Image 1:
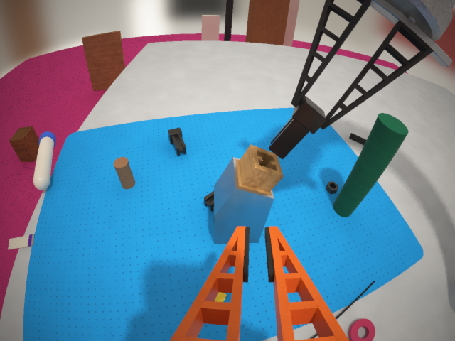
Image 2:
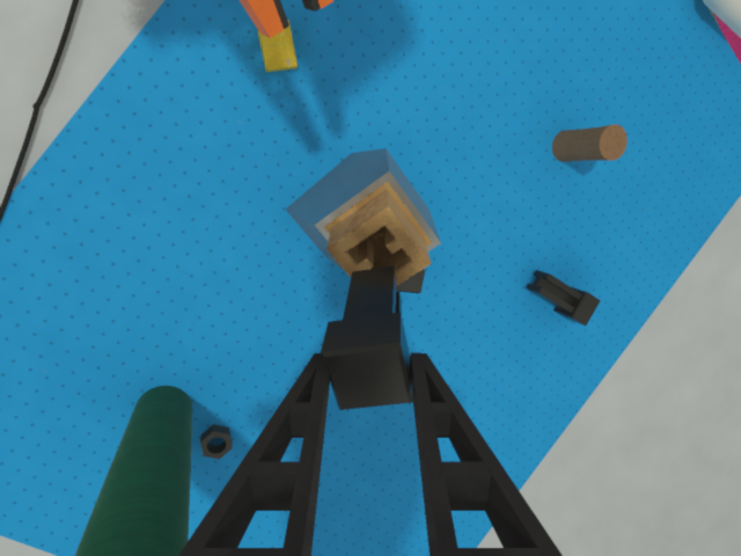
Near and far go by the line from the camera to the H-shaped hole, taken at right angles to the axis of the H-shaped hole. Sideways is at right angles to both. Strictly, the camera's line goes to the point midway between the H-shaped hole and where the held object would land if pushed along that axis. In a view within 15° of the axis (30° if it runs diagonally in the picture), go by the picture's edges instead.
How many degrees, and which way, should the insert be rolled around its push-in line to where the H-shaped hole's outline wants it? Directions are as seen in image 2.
25° counterclockwise.

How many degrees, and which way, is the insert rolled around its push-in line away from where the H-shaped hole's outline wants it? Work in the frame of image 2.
25° clockwise.

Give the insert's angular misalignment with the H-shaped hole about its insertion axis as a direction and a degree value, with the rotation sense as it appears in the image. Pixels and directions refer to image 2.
clockwise 25 deg

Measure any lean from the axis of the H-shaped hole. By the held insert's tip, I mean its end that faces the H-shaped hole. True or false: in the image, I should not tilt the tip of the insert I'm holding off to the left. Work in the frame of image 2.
False

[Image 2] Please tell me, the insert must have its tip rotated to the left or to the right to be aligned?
To the left.

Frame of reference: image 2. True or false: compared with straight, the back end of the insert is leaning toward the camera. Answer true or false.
false

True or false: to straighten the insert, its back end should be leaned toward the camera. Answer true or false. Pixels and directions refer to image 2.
true

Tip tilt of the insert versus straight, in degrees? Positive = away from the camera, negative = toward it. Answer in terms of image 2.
-3°

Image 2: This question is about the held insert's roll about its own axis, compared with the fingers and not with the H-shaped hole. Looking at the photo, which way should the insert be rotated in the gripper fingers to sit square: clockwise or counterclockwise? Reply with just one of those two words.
clockwise

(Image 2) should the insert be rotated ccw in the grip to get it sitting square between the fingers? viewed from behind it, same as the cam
no

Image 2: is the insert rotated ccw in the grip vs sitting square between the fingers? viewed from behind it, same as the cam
yes

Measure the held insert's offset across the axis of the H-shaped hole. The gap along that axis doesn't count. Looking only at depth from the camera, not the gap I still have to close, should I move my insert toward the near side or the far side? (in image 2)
Toward the near side.

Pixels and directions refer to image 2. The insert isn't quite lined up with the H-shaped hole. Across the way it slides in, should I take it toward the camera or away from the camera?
toward

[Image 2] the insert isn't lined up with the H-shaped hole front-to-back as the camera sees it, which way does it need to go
forward, toward the camera

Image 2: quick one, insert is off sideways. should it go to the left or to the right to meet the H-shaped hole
to the right

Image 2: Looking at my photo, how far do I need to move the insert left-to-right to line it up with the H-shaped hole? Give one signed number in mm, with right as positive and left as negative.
+1.0 mm

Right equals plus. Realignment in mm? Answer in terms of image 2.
1.0 mm
